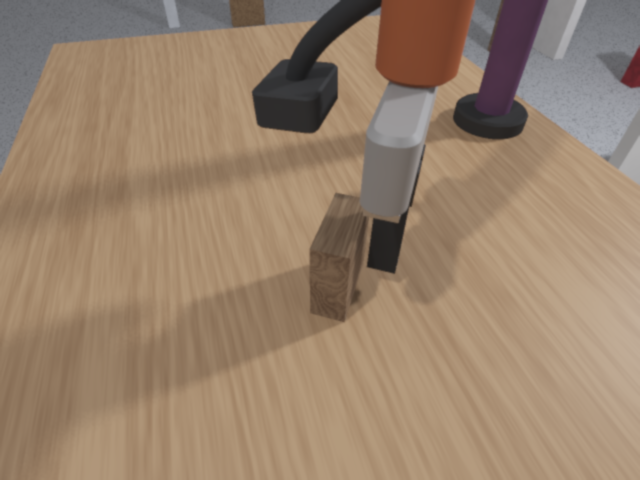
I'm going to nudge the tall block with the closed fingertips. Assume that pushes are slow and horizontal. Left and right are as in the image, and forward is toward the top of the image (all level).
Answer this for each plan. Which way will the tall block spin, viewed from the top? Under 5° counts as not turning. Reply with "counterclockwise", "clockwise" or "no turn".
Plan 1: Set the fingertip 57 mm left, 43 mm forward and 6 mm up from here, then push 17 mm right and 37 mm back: clockwise
